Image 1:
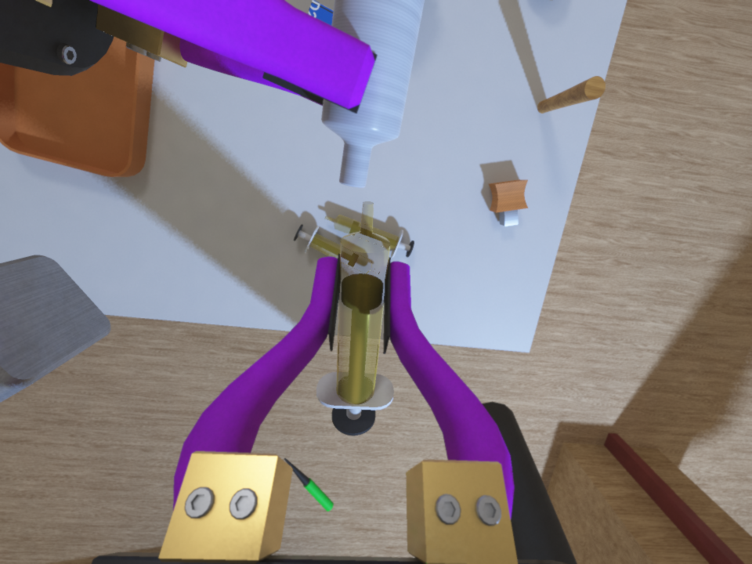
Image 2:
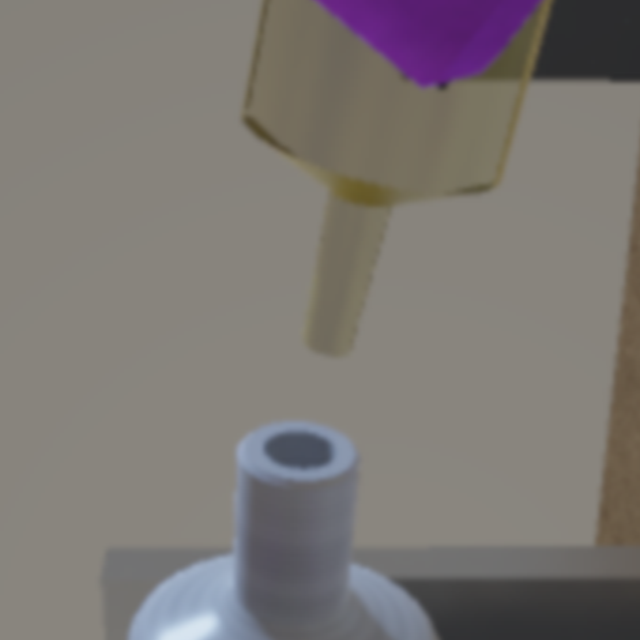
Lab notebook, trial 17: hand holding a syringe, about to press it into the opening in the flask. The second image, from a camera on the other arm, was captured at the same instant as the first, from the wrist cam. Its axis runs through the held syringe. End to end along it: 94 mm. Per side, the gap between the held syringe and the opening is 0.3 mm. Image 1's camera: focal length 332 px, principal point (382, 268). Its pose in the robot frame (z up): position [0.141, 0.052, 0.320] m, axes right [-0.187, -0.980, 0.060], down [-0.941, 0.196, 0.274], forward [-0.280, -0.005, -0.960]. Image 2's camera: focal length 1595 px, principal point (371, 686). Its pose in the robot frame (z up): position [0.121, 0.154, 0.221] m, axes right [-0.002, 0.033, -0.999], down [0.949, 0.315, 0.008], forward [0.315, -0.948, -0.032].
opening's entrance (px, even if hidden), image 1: (352, 185)
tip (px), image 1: (368, 202)
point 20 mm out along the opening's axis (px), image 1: (342, 251)
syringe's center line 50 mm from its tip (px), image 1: (359, 335)
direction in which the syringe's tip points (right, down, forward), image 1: [0.09, -0.88, -0.47]
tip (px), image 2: (326, 346)
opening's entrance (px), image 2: (300, 450)
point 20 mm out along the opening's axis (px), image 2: (322, 128)
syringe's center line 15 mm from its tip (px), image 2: (382, 104)
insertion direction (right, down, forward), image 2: [-0.09, 0.77, 0.63]
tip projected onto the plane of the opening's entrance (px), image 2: (321, 407)
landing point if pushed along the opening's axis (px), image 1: (370, 187)
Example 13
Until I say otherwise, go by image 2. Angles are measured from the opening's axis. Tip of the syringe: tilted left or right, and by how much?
Left by 8°
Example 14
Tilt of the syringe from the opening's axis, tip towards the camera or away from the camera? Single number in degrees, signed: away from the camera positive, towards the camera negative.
-6
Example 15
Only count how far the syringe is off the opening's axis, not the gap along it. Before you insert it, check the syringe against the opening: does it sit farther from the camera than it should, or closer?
Farther
